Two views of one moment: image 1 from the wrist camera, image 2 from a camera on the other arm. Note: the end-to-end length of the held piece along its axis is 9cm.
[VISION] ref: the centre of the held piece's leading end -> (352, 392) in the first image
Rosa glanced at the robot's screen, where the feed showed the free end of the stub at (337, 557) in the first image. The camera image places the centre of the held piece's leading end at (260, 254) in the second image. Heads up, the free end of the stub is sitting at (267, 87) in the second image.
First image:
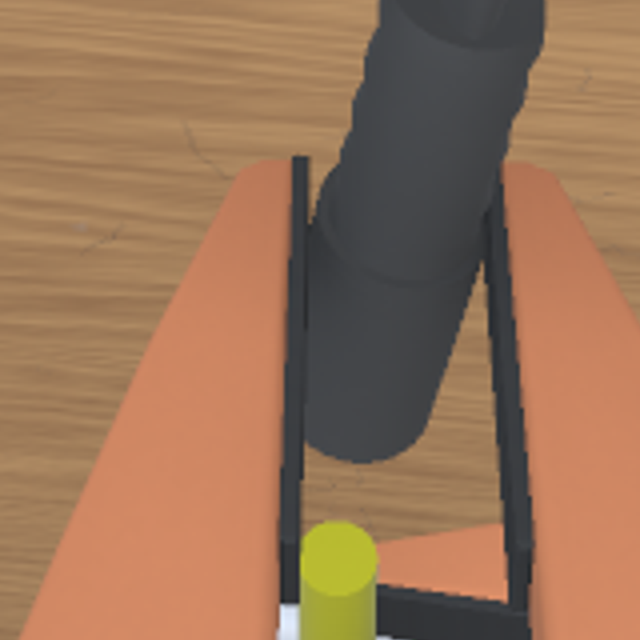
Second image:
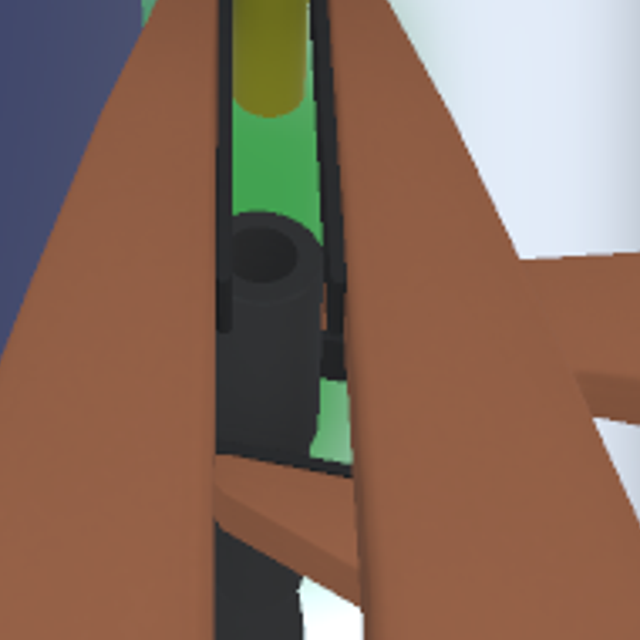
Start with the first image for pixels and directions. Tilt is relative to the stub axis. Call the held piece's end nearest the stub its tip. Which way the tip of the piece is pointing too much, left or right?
It points too much to the left.
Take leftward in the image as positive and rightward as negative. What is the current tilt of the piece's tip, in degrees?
10°
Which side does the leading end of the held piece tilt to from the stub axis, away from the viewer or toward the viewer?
Away
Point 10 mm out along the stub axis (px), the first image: (336, 489)
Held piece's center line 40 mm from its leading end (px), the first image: (454, 41)
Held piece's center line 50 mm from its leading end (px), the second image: (256, 602)
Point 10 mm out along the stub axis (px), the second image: (265, 159)
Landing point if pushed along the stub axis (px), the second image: (264, 97)
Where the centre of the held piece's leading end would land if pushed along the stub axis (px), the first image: (351, 556)
